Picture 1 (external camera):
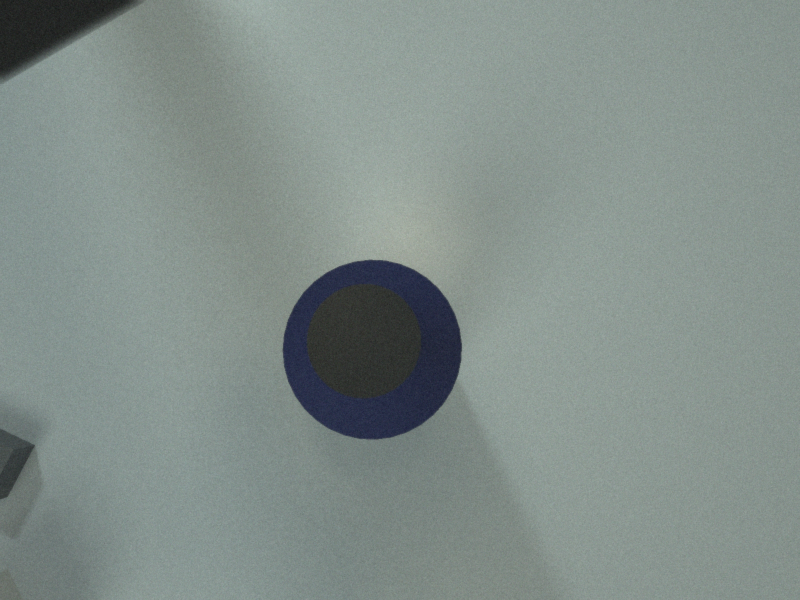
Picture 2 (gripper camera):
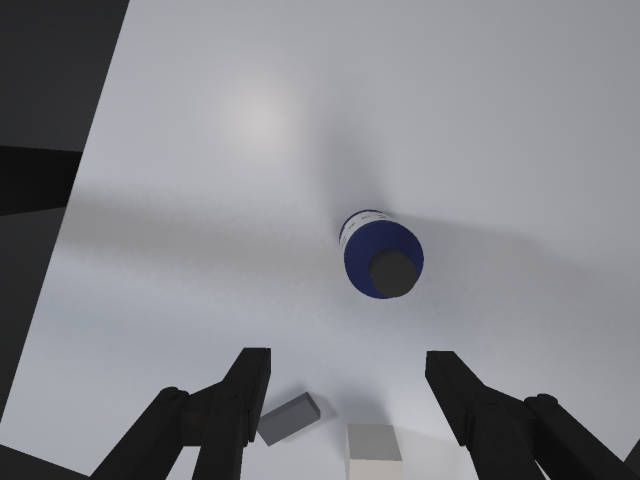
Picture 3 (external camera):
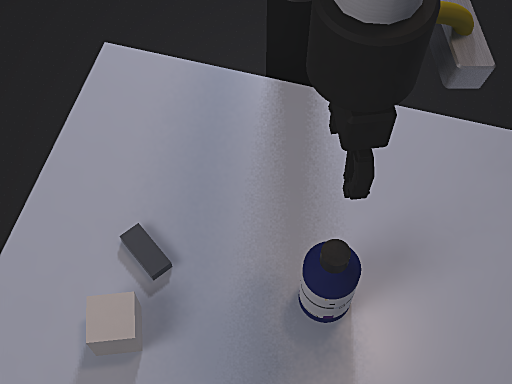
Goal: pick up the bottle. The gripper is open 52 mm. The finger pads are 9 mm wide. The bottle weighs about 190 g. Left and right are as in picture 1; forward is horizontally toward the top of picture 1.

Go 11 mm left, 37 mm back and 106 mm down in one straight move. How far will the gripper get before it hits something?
All the way
